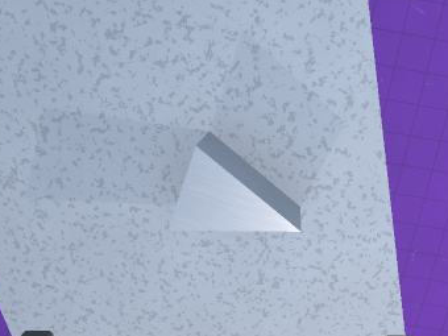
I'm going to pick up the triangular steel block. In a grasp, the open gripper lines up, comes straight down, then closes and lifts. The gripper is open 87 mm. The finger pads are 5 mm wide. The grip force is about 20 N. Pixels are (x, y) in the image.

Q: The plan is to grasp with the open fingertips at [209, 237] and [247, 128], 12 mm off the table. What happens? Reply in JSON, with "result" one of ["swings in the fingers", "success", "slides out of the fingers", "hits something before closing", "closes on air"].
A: {"result": "success"}
